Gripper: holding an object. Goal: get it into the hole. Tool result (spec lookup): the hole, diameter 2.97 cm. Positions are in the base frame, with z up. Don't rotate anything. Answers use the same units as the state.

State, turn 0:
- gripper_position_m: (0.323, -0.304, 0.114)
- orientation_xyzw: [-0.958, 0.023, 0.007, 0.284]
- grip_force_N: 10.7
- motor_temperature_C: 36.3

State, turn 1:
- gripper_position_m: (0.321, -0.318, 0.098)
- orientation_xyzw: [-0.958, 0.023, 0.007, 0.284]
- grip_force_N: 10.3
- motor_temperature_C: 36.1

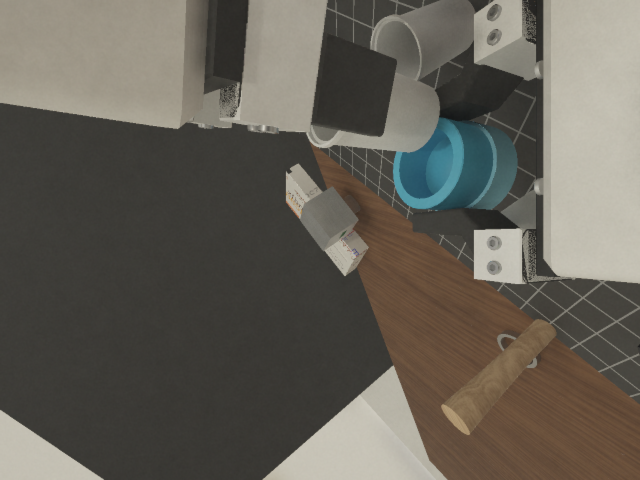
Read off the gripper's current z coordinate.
0.098 m
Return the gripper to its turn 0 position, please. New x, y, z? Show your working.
Now at (0.321, -0.318, 0.098)
Move by (0.002, 0.014, 0.016)
x: 0.321 + 0.002 = 0.323
y: -0.318 + 0.014 = -0.304
z: 0.098 + 0.016 = 0.114
Answer: (0.323, -0.304, 0.114)
